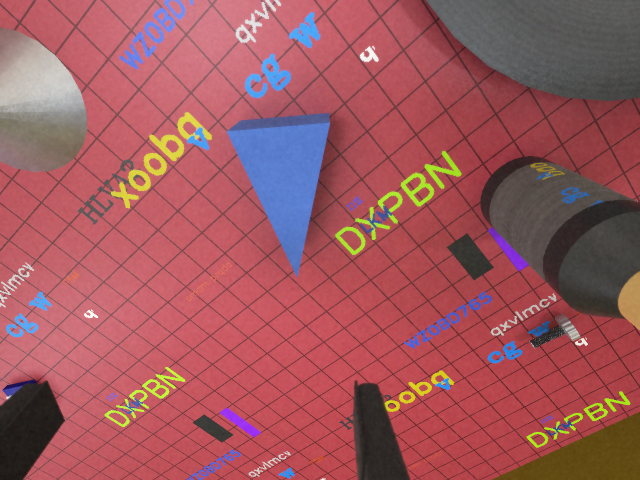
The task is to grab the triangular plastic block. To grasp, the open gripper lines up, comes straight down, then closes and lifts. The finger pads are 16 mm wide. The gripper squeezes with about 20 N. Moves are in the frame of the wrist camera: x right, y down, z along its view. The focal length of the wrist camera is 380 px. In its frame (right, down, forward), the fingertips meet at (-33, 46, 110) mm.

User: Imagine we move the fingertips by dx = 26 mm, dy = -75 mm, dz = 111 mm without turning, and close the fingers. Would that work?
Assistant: Yes

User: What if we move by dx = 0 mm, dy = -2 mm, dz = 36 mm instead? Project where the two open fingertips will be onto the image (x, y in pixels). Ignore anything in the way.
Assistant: (121, 356) and (345, 355)

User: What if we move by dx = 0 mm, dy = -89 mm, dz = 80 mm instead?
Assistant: (167, 156) and (339, 155)

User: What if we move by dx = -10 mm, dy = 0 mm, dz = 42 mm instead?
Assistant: (105, 356) and (320, 356)

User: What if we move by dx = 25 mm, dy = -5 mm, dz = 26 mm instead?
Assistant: (177, 354) and (417, 354)

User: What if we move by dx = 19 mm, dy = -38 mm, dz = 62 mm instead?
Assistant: (193, 259) and (383, 258)
